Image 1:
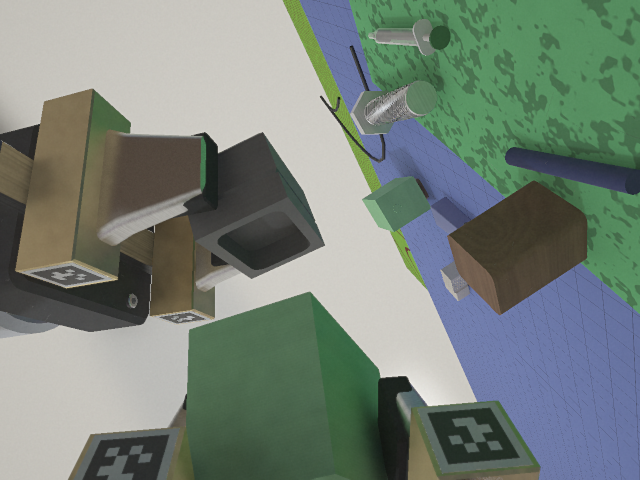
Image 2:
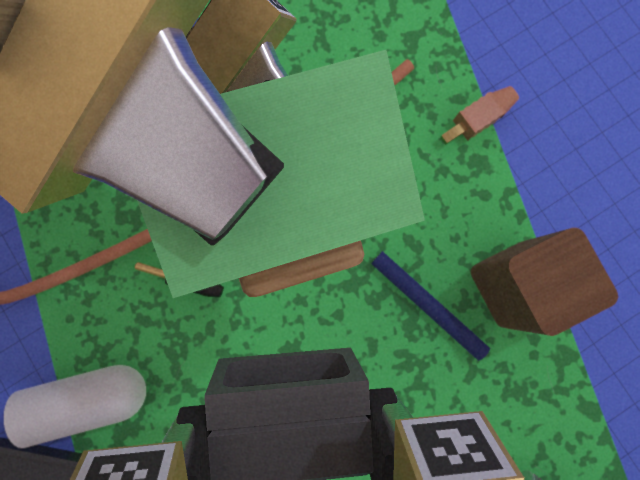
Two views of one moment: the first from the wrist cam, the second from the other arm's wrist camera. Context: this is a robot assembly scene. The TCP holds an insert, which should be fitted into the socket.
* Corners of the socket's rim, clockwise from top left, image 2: (229, 361), (341, 351), (352, 376), (220, 388)
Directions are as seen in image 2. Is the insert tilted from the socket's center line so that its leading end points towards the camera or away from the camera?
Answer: Away
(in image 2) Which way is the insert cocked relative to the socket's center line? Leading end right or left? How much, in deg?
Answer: Right, 13 degrees
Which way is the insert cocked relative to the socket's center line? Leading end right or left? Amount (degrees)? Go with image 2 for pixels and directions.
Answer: Right, 13 degrees
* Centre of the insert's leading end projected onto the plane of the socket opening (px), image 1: (268, 251)
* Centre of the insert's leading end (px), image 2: (302, 270)
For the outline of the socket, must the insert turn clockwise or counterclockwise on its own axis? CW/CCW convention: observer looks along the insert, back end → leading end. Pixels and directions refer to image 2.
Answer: Clockwise
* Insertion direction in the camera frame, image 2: [0.06, 1.00, 0.06]
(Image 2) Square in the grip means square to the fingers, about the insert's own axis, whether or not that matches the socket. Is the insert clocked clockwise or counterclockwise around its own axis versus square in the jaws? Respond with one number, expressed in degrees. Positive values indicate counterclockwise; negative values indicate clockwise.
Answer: 22
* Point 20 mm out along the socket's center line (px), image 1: (288, 304)
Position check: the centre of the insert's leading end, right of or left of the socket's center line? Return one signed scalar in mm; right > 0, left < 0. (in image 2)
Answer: 5.7
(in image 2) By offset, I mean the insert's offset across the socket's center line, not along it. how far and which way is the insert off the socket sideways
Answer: 5.7 mm right
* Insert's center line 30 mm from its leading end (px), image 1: (307, 436)
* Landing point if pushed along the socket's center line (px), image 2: (308, 368)
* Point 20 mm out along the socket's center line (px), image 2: (281, 292)
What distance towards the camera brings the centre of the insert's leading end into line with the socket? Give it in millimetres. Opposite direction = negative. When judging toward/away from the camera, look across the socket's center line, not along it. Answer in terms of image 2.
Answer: -1.6
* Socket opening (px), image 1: (267, 243)
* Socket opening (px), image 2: (286, 368)
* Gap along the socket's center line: 25.5 mm
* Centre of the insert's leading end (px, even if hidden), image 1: (294, 328)
